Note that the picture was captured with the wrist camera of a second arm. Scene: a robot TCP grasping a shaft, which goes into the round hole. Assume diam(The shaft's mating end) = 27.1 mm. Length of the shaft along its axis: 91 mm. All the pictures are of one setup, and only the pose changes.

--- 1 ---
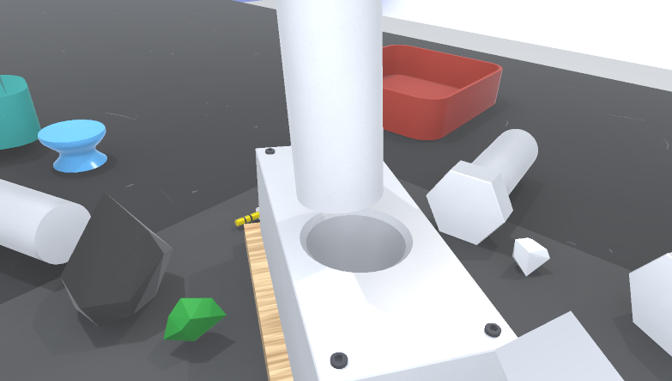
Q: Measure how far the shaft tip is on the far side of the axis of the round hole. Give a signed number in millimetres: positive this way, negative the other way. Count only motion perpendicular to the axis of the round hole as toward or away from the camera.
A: 5.7
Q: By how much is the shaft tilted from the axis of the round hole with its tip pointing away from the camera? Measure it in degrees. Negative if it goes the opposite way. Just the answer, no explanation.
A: -2
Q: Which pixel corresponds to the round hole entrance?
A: (356, 236)
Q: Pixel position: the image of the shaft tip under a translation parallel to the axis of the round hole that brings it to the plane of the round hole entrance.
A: (338, 225)

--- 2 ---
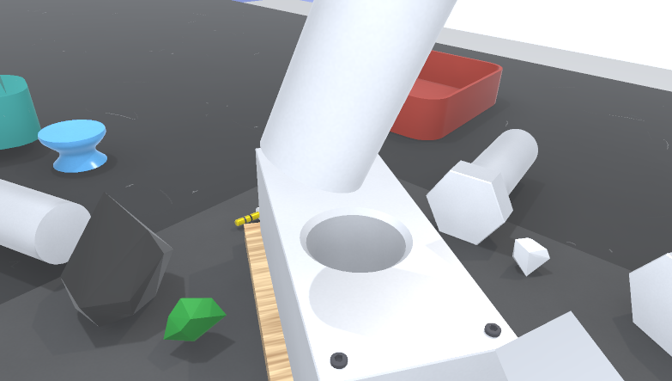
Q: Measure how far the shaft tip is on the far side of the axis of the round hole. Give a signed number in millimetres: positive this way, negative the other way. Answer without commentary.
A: -17.0
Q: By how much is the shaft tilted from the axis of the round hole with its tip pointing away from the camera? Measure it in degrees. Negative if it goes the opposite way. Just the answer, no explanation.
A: -2
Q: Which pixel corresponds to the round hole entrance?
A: (356, 236)
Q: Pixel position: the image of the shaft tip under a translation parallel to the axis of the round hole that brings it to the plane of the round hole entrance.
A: (312, 269)

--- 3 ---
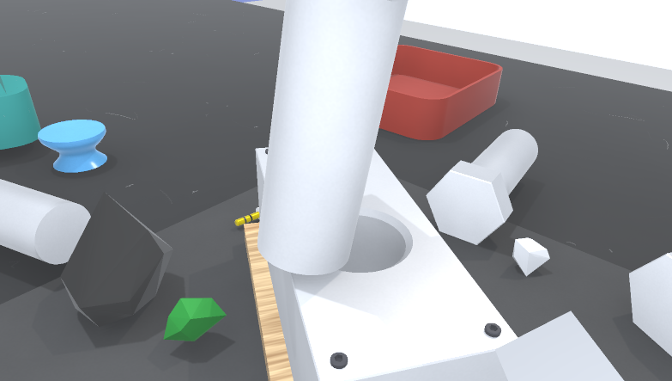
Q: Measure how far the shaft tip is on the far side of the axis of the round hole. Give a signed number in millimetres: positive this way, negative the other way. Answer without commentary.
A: -10.6
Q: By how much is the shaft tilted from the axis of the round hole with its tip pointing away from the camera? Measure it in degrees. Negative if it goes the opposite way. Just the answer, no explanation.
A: -3
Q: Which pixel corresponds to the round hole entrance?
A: (356, 236)
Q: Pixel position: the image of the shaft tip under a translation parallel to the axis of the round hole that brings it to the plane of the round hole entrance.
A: (304, 255)

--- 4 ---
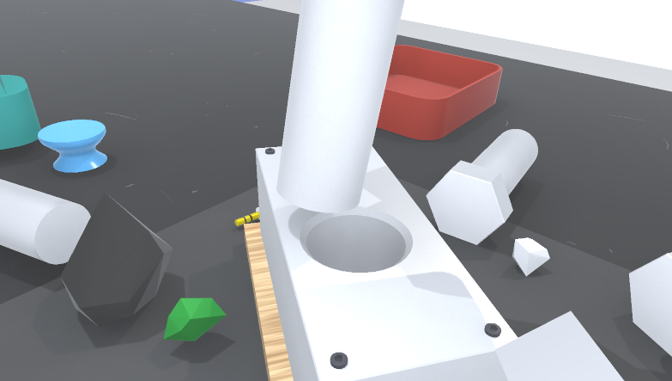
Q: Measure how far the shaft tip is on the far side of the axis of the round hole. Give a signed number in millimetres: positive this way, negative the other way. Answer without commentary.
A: 9.6
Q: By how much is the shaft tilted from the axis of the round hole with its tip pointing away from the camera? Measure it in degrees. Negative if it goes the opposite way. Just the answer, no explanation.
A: -5
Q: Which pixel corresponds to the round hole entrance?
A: (356, 236)
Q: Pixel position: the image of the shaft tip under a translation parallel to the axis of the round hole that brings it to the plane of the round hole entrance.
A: (318, 218)

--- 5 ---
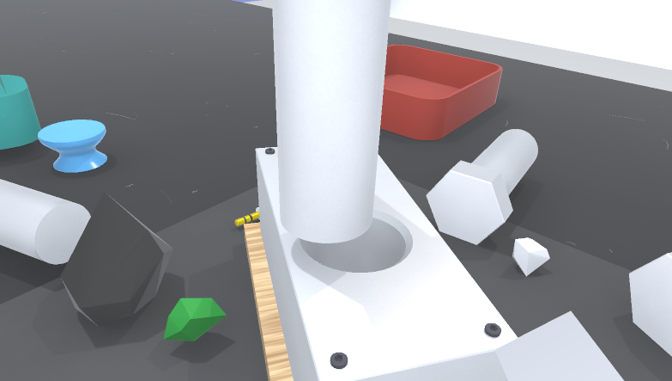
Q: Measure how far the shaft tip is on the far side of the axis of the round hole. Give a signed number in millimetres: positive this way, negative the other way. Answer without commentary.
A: -5.4
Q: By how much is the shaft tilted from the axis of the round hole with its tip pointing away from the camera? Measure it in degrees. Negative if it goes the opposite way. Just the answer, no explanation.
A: 0
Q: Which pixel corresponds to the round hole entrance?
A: (356, 236)
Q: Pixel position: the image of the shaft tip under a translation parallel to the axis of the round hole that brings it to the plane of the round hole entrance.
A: (325, 245)

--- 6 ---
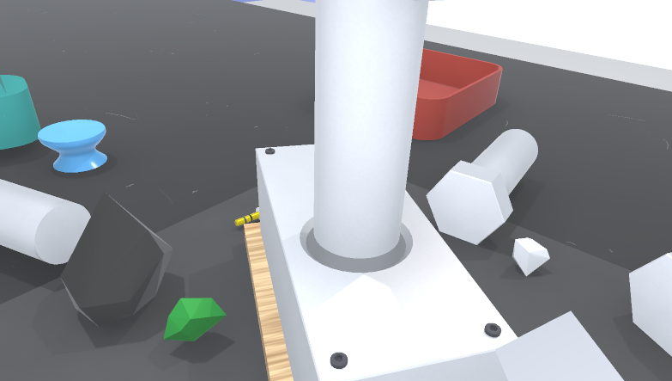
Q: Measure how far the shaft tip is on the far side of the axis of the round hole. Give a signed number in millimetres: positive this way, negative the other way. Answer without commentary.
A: 0.0
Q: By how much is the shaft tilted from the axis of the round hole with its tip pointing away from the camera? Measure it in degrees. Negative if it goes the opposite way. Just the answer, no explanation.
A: 0
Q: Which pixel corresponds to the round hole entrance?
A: (356, 236)
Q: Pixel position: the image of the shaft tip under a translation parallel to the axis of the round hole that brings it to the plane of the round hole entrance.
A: (356, 236)

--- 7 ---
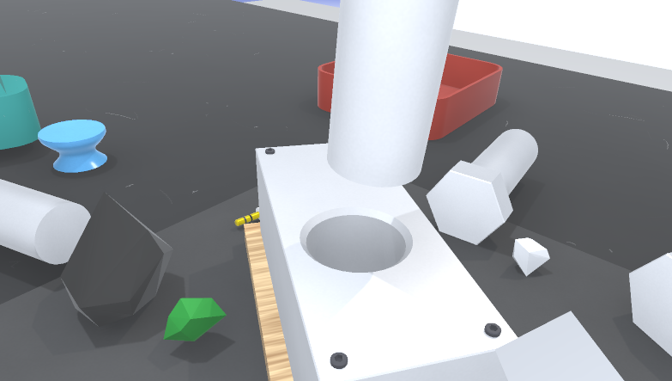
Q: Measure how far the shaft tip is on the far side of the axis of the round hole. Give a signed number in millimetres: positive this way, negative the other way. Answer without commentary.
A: -0.8
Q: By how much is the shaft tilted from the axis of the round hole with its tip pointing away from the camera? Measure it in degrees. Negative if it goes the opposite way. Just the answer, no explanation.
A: 4
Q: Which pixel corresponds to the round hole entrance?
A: (356, 236)
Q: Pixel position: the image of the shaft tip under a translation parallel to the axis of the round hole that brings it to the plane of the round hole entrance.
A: (367, 238)
